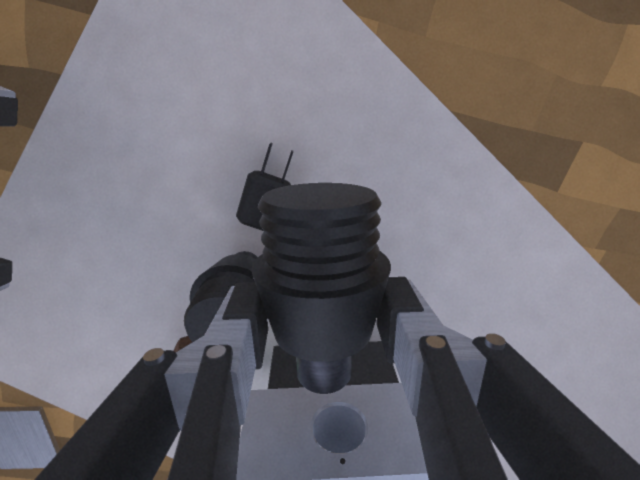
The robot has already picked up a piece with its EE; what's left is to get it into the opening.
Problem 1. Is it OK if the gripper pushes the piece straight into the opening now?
Not yet. Move the piece 5.5 mm to the right and 3.4 mm nearer to the camera. Then guide it straight in.

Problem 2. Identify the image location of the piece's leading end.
(324, 373)

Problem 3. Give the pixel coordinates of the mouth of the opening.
(339, 425)

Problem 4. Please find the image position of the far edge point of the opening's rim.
(338, 403)

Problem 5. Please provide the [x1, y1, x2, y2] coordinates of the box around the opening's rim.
[313, 403, 365, 451]

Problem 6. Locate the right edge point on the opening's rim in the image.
(365, 425)

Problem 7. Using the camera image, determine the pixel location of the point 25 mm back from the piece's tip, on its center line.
(322, 318)

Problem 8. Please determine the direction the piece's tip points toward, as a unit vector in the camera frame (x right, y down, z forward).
[0.02, 0.93, 0.36]

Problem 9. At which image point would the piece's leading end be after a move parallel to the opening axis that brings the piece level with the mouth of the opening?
(325, 418)
